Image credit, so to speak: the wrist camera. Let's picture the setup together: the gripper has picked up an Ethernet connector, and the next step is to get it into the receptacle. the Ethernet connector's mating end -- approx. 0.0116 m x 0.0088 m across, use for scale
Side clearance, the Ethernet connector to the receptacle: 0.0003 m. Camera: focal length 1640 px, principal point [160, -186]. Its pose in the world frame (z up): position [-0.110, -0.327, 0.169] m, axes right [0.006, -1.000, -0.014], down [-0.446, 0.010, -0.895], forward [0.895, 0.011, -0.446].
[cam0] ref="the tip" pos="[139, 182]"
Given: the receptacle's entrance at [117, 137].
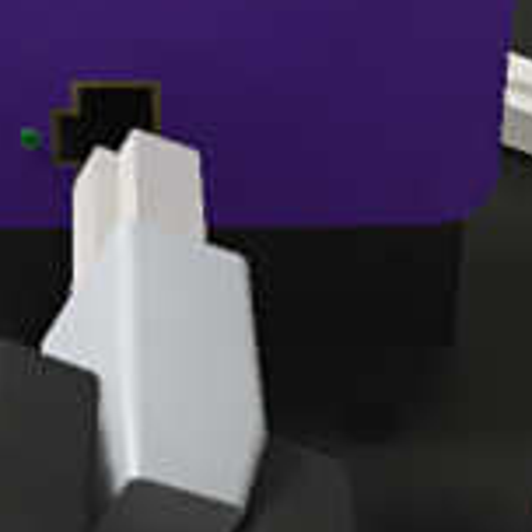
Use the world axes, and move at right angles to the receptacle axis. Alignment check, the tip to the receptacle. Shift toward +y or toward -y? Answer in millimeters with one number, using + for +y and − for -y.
2.4
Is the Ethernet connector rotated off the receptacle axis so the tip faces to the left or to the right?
left
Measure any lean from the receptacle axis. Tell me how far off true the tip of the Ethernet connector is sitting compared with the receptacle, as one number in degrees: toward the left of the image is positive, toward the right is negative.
2°
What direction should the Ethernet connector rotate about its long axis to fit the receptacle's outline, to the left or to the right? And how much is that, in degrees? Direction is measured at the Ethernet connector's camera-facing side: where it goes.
27 deg left
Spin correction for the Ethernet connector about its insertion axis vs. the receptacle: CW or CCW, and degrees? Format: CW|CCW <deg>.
CCW 27
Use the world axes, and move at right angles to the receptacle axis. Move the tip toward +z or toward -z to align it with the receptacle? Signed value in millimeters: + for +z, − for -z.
-1.8
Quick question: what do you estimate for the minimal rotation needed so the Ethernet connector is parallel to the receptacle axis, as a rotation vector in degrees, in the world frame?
[0, 3, -2]
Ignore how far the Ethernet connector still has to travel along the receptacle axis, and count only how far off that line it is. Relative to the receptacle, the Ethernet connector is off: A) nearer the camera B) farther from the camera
A
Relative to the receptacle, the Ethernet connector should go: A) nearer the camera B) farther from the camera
B
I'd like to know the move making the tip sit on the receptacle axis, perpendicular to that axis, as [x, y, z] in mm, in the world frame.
[0.0, 2.4, -1.8]
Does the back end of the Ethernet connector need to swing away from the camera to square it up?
No
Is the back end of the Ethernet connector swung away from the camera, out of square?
Yes
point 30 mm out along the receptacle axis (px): [106, 363]
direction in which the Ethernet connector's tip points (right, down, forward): [-0.03, -0.49, 0.87]
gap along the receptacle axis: 9.1 mm
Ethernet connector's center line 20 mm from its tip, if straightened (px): [134, 338]
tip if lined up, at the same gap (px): [114, 197]
